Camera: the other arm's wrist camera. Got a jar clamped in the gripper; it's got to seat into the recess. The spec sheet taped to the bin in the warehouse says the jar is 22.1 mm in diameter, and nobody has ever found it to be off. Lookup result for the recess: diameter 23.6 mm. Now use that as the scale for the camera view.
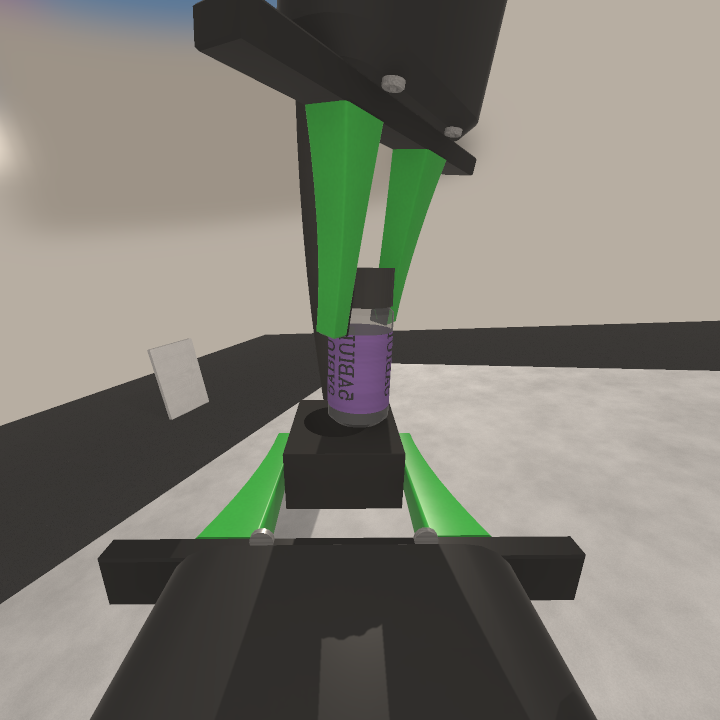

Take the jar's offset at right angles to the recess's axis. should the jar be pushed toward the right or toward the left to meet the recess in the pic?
toward the left
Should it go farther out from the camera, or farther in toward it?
Farther in toward the camera, 3 mm.
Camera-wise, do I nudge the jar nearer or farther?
nearer
